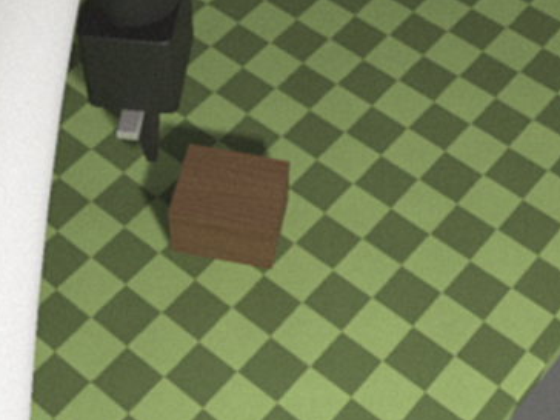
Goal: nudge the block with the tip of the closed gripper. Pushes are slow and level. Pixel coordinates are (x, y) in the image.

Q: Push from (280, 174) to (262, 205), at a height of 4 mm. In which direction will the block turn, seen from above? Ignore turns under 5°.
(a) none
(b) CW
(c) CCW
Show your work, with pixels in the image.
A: In the image, it goes mostly down.
The center of mass is at (230, 206). Projected to the push's height, it's at (231, 222).
The push's line passes right of the center of mass.
Pushing down, right of the center of mass, turns it clockwise.
Answer: b
